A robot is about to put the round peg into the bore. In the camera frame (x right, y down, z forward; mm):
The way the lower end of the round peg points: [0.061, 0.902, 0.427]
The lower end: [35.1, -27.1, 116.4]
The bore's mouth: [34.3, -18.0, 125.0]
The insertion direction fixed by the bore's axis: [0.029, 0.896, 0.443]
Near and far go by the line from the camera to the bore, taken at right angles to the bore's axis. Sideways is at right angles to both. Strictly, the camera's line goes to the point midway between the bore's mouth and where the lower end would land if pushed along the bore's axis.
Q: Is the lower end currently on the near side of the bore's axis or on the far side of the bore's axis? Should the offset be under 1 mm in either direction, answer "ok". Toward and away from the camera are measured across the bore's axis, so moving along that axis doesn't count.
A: near side
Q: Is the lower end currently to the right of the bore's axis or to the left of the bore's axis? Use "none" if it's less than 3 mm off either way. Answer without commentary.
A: none
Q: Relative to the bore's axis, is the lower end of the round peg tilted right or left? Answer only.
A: right
